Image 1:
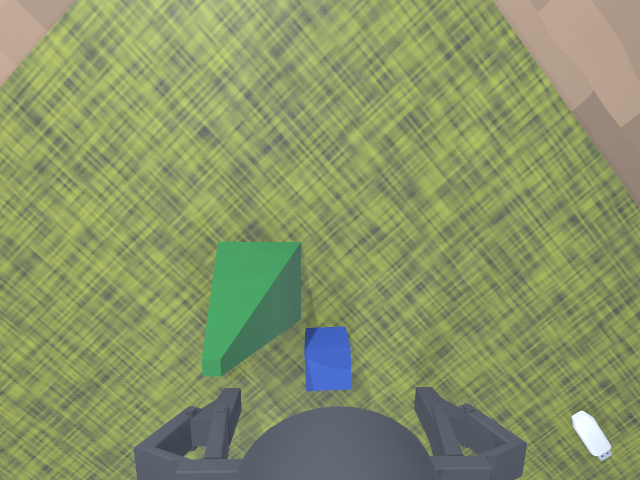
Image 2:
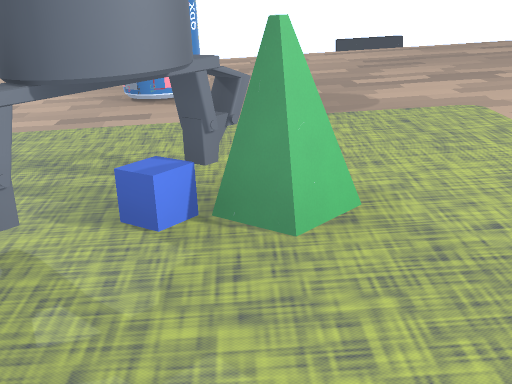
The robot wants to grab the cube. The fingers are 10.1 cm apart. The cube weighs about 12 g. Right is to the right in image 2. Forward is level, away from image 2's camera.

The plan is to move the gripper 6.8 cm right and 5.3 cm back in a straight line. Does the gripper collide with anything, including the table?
Yes.
